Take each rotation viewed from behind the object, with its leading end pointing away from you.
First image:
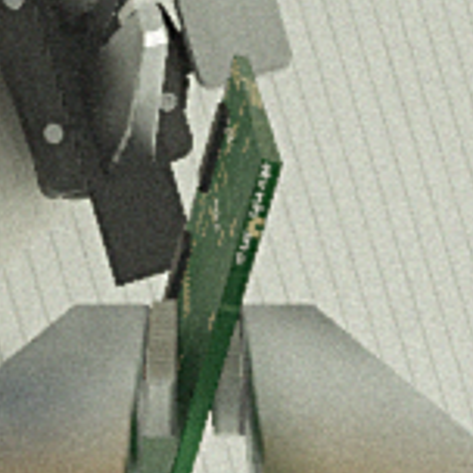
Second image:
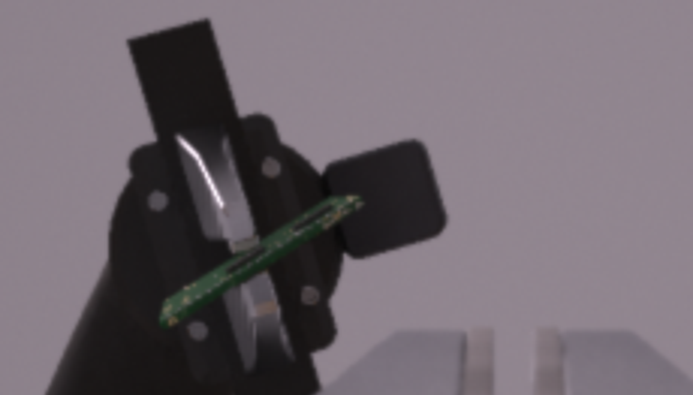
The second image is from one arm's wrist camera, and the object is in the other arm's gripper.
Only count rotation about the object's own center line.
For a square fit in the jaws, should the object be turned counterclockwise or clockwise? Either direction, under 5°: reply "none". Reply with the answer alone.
counterclockwise
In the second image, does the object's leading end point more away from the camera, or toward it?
toward
